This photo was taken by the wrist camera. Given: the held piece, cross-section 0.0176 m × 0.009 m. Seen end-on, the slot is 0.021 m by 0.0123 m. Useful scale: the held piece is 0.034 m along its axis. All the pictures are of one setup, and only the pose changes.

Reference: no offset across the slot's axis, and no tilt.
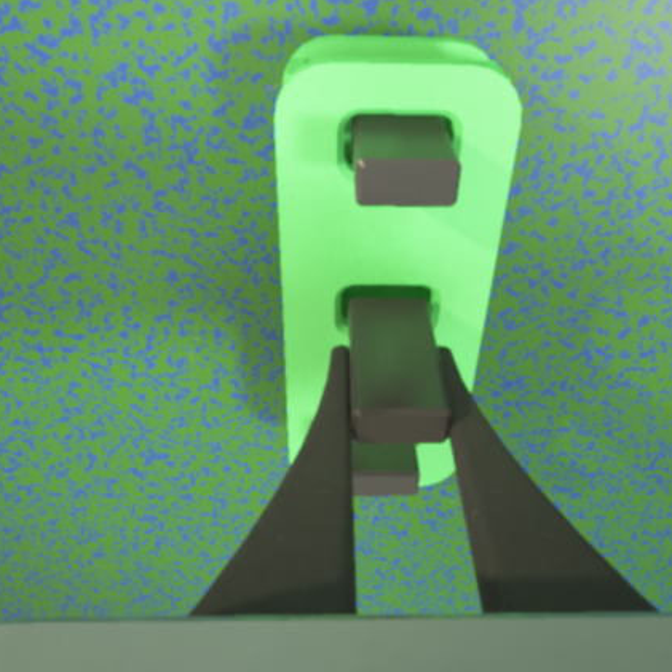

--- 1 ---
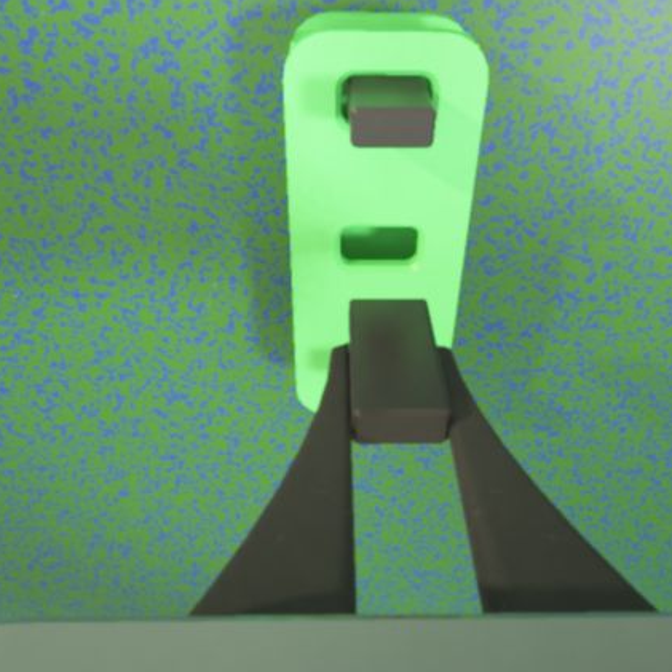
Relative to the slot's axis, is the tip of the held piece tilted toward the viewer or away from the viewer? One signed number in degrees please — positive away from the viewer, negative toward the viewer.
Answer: 0

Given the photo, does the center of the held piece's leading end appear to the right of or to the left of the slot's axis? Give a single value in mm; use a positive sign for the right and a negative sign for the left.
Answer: 0

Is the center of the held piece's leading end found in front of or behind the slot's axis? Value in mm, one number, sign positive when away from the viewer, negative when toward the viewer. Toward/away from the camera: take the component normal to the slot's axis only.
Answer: 0

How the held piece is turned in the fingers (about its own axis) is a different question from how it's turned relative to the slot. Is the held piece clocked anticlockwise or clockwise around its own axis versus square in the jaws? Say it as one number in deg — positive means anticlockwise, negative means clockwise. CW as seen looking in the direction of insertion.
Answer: 0

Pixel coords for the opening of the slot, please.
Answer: (379, 249)

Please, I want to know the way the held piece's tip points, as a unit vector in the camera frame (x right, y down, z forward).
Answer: [-0.02, -0.53, 0.85]

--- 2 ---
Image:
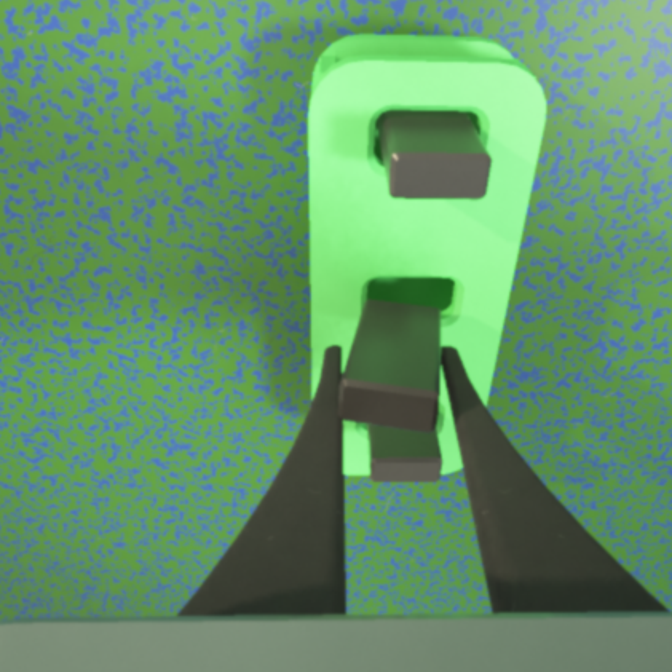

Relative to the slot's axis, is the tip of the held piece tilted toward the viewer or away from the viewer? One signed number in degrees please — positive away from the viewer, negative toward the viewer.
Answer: 13

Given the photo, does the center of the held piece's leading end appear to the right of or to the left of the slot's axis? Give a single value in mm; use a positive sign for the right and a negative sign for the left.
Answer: -3

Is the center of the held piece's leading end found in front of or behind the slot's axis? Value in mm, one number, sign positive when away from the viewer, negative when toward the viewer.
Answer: 1

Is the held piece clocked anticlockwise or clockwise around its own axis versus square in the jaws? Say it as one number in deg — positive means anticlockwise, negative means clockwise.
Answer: -2

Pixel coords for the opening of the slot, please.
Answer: (411, 302)

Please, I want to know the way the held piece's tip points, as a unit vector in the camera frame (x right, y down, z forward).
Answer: [0.15, -0.35, 0.92]

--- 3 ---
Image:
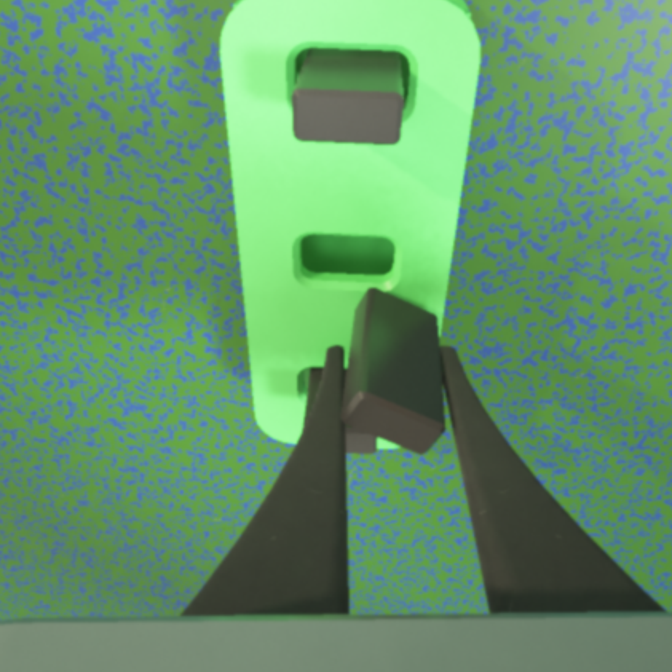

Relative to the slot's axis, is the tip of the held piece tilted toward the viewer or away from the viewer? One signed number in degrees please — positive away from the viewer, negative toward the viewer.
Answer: 3

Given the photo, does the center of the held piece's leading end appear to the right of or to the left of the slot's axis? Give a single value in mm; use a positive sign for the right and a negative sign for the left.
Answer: 11

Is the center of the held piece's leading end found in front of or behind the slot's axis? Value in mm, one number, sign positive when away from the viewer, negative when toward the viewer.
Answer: 12

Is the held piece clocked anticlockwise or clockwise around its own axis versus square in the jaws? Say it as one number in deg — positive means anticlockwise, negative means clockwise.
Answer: -24

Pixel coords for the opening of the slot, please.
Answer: (346, 262)

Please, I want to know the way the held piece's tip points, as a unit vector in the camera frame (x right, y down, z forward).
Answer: [0.09, -0.50, 0.86]

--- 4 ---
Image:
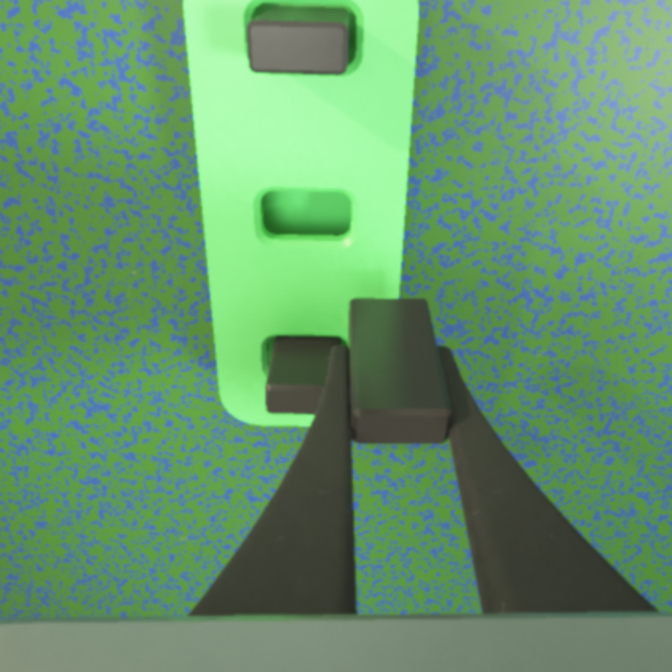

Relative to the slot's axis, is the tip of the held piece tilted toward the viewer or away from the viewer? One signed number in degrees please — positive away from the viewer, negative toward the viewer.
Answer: -6

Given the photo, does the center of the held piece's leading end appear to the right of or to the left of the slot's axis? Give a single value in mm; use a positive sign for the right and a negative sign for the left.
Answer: 19

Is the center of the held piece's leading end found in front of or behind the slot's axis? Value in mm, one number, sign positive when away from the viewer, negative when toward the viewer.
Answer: 18

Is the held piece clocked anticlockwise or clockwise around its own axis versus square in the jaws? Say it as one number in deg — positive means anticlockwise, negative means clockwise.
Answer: 0

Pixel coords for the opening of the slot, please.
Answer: (305, 218)

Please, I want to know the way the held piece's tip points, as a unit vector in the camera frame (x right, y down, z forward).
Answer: [-0.02, -0.53, 0.85]

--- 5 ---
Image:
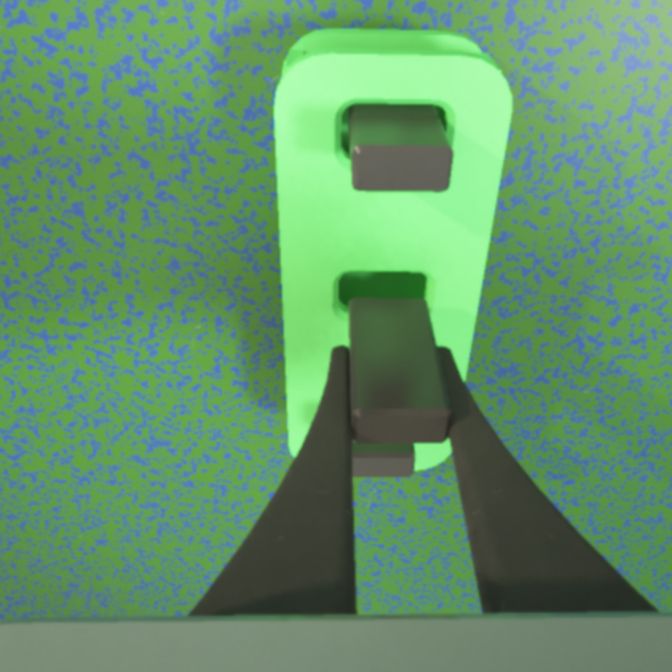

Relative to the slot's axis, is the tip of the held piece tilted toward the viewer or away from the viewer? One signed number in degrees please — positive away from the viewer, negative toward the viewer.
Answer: 0

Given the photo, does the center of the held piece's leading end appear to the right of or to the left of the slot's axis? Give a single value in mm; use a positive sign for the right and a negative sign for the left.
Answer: 0

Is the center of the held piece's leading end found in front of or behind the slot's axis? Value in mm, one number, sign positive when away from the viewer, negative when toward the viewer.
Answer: 0

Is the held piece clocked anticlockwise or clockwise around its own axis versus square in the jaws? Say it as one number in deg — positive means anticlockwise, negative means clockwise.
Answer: 0

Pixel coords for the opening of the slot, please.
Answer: (383, 296)

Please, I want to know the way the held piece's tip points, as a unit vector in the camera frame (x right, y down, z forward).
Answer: [-0.02, -0.53, 0.85]

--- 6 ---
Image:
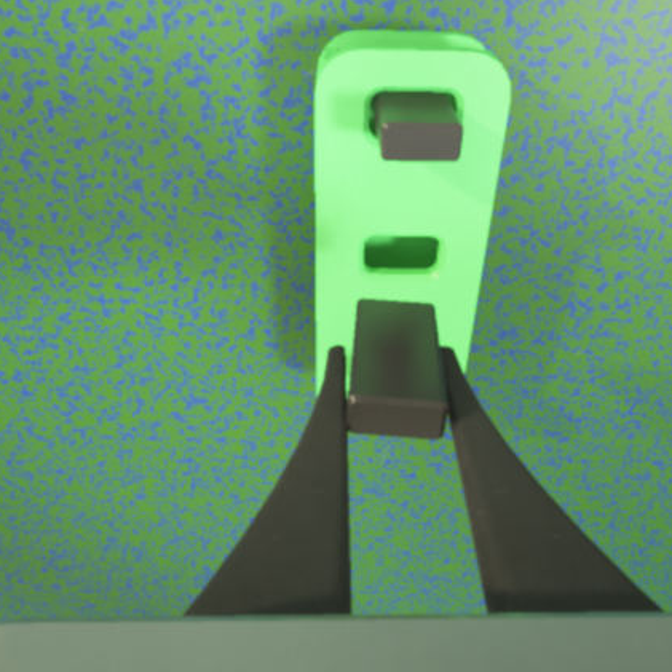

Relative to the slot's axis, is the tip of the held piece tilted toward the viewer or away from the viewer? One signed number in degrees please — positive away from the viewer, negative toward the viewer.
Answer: 5

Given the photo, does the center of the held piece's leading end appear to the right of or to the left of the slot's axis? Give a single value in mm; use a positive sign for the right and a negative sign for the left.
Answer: -4

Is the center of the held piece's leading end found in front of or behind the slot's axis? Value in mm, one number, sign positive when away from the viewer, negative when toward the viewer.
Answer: -4

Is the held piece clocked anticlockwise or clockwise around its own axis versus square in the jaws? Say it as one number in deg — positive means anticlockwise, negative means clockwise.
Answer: -1

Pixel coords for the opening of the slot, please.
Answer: (401, 258)

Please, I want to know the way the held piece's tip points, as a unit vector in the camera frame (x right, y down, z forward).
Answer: [0.06, -0.45, 0.89]

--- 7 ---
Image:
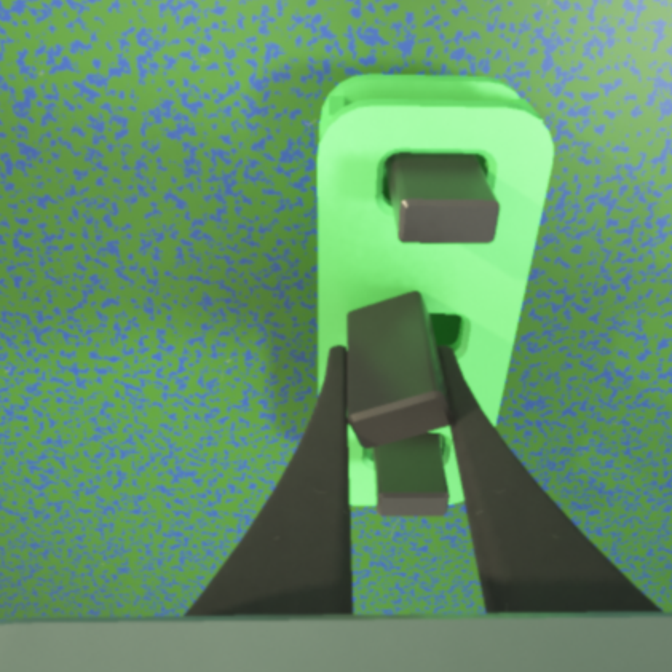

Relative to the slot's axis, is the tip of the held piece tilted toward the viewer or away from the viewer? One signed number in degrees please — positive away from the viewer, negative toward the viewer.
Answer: 3

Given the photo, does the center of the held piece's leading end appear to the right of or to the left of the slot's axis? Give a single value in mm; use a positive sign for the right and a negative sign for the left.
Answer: -6

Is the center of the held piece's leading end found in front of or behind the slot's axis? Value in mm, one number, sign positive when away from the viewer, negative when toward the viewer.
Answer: -9

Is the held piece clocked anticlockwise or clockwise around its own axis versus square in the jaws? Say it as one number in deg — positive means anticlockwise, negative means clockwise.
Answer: 22

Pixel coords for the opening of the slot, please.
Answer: (418, 337)

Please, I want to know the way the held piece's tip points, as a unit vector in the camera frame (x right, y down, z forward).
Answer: [-0.01, -0.47, 0.88]
